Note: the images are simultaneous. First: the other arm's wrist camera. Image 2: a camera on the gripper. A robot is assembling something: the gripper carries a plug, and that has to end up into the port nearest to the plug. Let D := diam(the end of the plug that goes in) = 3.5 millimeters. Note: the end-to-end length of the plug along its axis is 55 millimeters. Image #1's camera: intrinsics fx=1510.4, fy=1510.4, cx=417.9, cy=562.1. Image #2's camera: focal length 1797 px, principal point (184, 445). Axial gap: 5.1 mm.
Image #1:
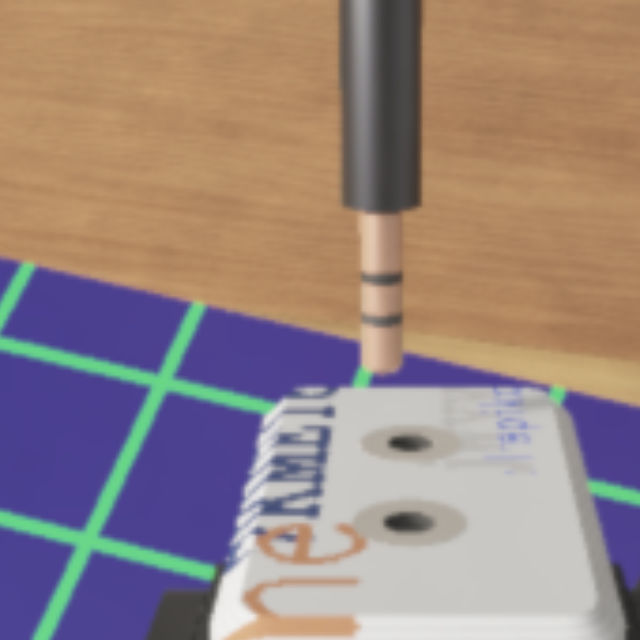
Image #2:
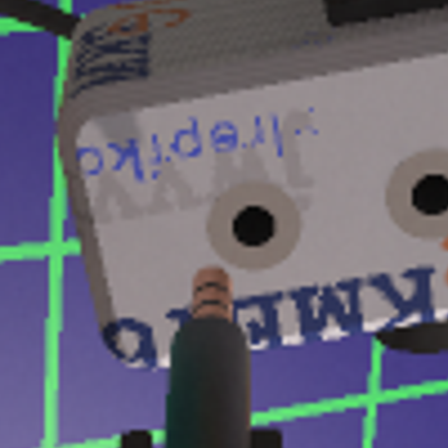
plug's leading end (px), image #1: (382, 369)
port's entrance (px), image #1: (410, 443)
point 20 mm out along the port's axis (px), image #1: (409, 206)
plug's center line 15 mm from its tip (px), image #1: (381, 192)
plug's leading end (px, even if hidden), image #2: (212, 281)
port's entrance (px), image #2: (254, 226)
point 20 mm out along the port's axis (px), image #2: (263, 320)
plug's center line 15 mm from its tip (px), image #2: (209, 356)
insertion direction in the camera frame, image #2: [0.00, -0.49, 0.87]
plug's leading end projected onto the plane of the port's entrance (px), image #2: (211, 259)
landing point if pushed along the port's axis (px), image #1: (382, 425)
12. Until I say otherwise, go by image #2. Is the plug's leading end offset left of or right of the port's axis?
left
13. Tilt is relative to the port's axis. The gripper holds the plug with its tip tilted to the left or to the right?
The tip is tilted to the right.
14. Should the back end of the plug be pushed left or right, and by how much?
Right, 2°
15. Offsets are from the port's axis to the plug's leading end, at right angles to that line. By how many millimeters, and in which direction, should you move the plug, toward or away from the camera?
2.9 mm toward the camera
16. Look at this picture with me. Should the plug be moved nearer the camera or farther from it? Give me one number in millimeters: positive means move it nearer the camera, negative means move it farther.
+2.9 mm
